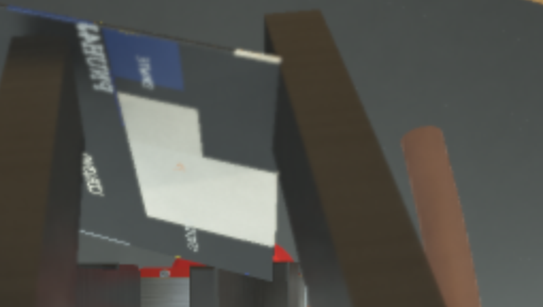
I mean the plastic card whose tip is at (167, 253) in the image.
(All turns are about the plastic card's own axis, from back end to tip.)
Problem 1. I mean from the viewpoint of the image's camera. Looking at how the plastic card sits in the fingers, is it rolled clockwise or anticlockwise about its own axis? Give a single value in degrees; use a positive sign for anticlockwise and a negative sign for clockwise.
-22.4
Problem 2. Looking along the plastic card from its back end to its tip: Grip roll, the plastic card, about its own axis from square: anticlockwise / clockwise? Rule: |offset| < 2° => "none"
Clockwise
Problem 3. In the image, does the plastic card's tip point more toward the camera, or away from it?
Away
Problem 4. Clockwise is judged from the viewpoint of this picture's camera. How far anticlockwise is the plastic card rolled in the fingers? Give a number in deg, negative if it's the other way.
-22.4
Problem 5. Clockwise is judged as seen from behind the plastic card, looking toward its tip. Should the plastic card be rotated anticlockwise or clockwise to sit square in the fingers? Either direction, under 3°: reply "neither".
Anticlockwise
